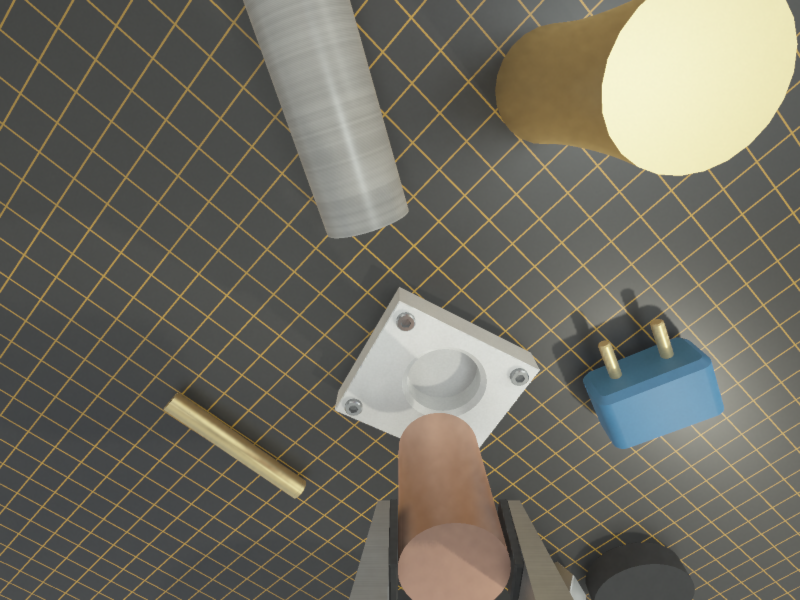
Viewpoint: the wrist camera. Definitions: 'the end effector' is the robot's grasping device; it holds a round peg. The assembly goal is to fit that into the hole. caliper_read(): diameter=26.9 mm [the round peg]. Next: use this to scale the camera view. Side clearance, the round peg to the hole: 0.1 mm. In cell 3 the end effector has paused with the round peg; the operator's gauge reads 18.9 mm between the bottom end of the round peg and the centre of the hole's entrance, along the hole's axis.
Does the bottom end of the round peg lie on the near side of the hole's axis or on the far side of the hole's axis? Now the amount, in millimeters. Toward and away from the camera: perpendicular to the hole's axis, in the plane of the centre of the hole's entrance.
12.6 mm to the far side
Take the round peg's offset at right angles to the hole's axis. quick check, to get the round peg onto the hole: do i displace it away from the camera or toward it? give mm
toward the camera, 12.6 mm
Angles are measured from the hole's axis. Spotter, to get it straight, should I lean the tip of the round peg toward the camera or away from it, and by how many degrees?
Toward the camera, 8°
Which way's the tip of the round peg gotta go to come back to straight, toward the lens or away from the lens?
Toward
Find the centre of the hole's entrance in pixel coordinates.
[444, 383]
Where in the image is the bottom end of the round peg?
[438, 448]
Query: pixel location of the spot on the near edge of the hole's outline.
[440, 352]
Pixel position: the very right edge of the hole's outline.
[481, 379]
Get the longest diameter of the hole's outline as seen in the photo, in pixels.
74
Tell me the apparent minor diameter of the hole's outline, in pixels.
62
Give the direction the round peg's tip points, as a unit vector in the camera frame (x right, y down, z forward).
[0.00, -0.28, 0.96]
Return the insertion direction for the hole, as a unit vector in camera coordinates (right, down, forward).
[0.00, -0.41, 0.91]
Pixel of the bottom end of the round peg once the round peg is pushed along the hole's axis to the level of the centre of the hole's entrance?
[434, 413]
